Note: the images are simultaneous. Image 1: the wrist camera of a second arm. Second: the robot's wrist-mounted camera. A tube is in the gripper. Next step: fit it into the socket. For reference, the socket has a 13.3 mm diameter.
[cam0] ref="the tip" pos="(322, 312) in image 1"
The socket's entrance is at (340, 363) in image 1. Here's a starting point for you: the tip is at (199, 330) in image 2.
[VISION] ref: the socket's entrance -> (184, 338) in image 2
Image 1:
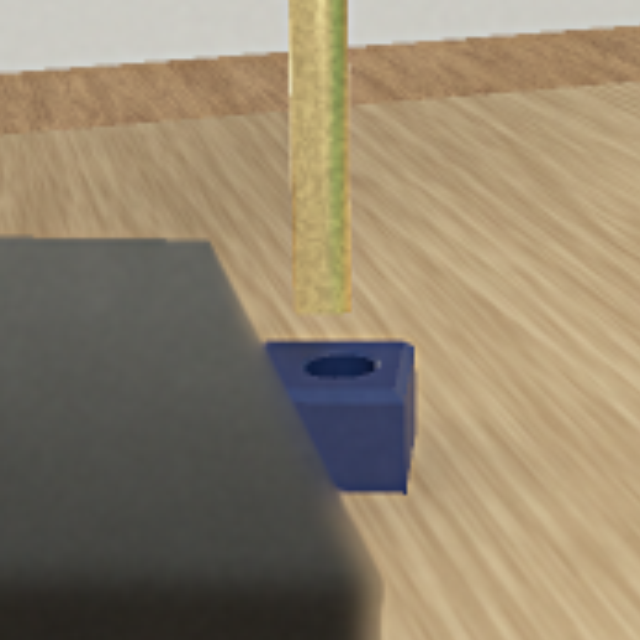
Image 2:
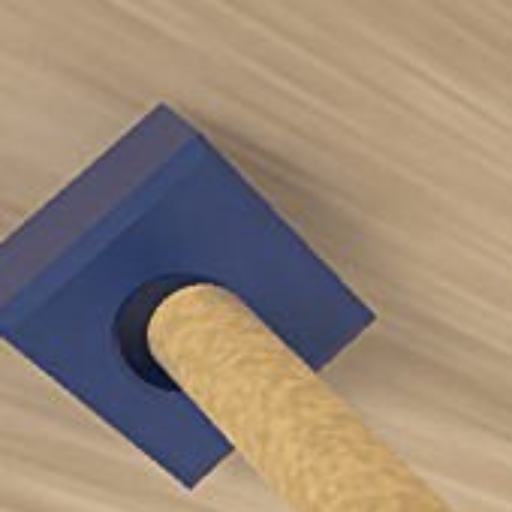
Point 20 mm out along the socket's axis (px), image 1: (336, 259)
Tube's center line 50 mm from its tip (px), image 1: (318, 25)
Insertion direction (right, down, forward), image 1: [0.03, 0.91, 0.40]
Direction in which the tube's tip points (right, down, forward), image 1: [0.01, 0.99, 0.15]
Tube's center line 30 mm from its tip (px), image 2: (340, 477)
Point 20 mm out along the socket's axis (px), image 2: (231, 396)
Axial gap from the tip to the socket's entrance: 11 mm
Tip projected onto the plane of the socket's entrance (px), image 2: (173, 300)
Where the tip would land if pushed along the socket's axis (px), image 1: (325, 371)
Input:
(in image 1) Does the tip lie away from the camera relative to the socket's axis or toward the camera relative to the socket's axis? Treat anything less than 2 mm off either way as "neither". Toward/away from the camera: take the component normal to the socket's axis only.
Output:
Toward
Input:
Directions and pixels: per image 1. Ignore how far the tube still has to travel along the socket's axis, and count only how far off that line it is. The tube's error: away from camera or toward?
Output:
Toward the camera.
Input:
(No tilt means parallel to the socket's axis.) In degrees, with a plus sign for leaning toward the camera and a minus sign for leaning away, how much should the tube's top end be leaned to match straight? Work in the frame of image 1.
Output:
+15°
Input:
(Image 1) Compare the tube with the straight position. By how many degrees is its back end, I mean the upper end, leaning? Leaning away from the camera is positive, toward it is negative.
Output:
+15°
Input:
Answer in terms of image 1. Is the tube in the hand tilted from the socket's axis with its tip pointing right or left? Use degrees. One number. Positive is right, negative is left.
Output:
-1
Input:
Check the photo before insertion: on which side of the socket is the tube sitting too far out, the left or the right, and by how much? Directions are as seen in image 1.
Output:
The left, 3 mm
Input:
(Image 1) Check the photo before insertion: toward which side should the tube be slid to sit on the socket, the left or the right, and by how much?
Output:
The right, 3 mm
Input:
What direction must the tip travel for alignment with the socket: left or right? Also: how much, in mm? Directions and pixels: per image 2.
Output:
0 mm
